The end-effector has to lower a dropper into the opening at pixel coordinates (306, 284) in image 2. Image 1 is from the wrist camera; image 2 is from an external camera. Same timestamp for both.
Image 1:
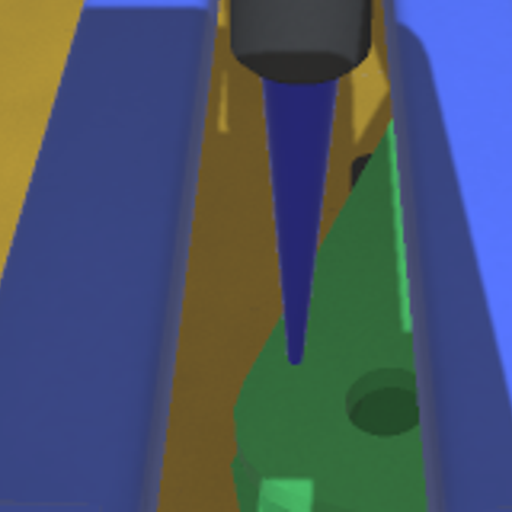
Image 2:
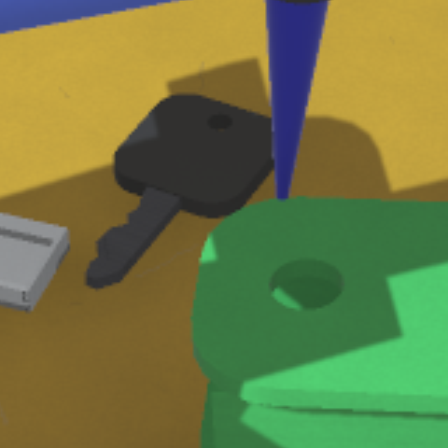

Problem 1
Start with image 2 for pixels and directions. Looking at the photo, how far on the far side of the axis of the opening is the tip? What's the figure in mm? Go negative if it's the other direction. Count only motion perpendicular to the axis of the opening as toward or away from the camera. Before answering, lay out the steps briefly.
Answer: Image 2: tip at [282, 195], opening at [306, 284]
Image 1: tip at [295, 359], opening at [387, 400]
Let g be the gap along the axis, d the offset away from image 2's camera, and s the offset to the right in image 2
s ≈ -2.7 mm
In image 2 it looks 11.5 mm out along the axis: 0.73 g + 0.68 d = 11.5
In image 1 it looks -9.5 mm across the axis (right is positive): -0.94 d + 0.34 s = -9.5
Solving: g = 7.2 mm, d = 9.1 mm
Final answer: +9.1
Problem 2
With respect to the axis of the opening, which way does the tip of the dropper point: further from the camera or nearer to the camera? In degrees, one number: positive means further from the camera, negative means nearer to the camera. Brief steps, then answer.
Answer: Tip at [282, 195]
30 mm back along its center line: [295, 25]
If it were straight, that would be at [274, 6]
The difference has a component of 17.7 px nearer to the camera
At about 5.09 px/mm, that's 17.7 / 5.09 = 3.5 mm
Its tail end leans asin(3.5 / 30) = 7° that way, so its tip points further from the camera
Final answer: +7
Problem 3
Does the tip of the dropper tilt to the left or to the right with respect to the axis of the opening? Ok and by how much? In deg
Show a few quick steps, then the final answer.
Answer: Tip at [282, 195]
30 mm back along its center line: [295, 25]
If it were straight, that would be at [274, 6]
The difference has a component of 19.6 px to the right
At about 8.35 px/mm, that's 19.6 / 8.35 = 2.3 mm
Its tail end leans asin(2.3 / 30) = 4° that way, so its tip points to the left
Final answer: Left, 4°
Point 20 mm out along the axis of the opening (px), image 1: [369, 260]
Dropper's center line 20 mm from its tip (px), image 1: [297, 208]
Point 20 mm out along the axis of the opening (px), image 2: [302, 164]
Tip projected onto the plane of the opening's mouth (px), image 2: [283, 237]
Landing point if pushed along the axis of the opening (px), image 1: [303, 408]
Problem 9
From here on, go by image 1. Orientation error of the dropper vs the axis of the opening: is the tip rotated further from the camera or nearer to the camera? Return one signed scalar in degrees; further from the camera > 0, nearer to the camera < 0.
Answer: -2
